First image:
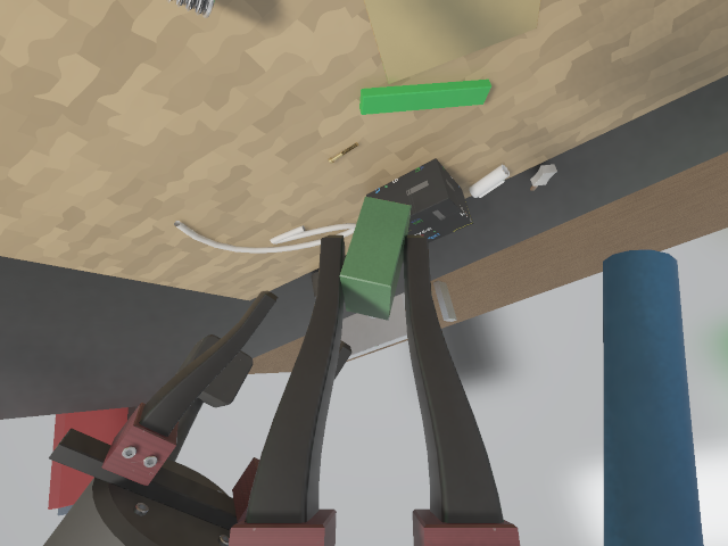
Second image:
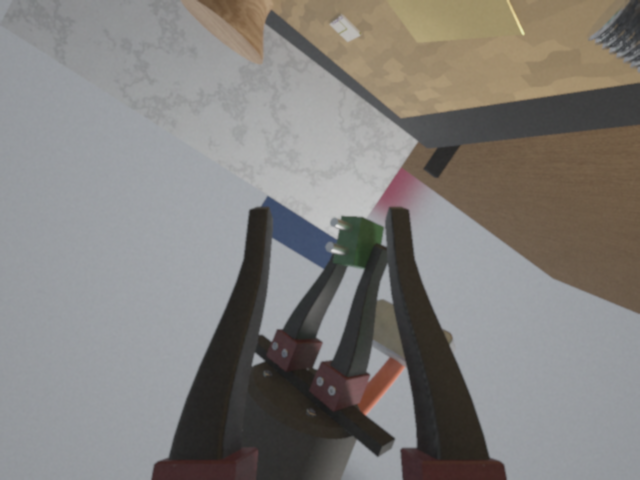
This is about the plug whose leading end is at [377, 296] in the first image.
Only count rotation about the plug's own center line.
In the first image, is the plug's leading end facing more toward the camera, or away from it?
away
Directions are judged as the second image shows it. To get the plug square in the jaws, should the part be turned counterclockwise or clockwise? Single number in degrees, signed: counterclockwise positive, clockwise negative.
-13.9
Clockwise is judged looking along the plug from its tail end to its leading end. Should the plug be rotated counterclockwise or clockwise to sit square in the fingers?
counterclockwise
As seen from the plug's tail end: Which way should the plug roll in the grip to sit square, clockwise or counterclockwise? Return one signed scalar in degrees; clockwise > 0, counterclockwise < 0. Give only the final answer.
-13.9
